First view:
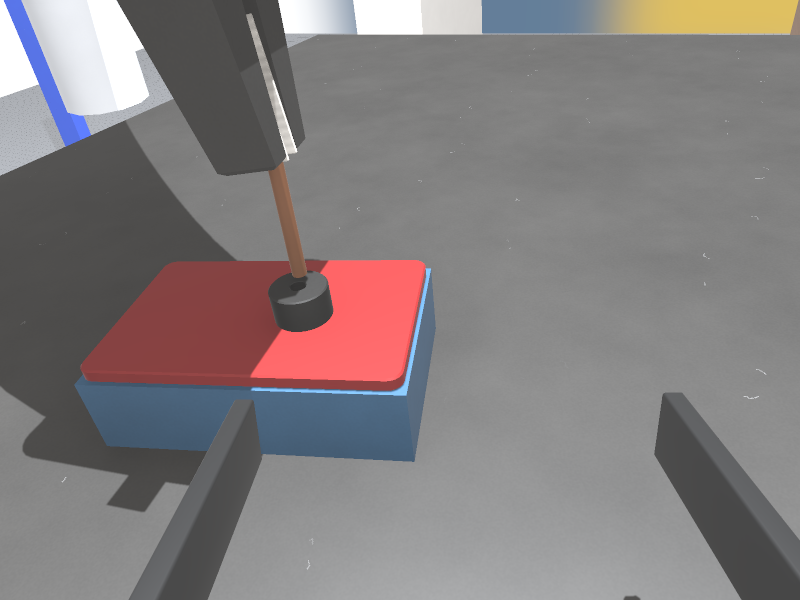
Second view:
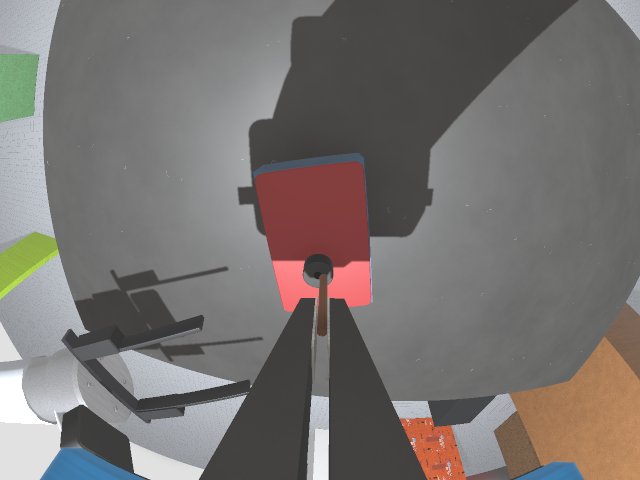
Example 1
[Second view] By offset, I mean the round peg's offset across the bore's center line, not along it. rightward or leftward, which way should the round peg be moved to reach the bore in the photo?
leftward

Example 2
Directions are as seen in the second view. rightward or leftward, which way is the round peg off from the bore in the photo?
rightward

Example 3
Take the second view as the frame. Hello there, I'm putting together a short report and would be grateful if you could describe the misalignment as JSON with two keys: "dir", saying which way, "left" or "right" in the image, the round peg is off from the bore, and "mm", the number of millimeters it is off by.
{"dir": "right", "mm": 3.3}
